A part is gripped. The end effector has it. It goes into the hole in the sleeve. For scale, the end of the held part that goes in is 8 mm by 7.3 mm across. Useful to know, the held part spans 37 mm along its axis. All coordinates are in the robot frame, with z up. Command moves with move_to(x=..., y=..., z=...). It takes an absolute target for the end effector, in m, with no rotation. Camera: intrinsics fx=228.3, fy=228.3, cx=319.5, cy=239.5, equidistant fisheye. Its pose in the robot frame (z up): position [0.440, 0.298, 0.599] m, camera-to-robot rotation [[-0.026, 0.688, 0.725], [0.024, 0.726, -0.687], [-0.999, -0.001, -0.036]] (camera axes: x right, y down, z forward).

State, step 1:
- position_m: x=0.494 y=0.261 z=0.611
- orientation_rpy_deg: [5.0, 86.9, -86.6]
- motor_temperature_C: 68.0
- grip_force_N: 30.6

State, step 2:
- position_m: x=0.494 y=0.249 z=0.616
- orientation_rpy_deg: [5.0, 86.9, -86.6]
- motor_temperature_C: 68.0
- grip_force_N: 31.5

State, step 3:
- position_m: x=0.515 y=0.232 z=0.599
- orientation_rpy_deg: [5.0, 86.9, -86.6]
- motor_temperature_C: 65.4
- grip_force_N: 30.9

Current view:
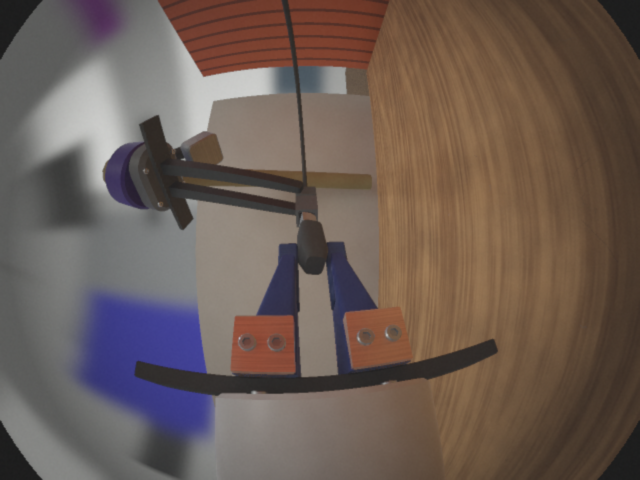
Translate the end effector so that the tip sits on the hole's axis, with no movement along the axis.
move_to(x=0.520, y=0.232, z=0.599)
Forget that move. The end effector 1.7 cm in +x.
move_to(x=0.532, y=0.232, z=0.599)
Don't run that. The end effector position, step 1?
x=0.494 y=0.261 z=0.611
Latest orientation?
[5.0, 86.9, -86.6]
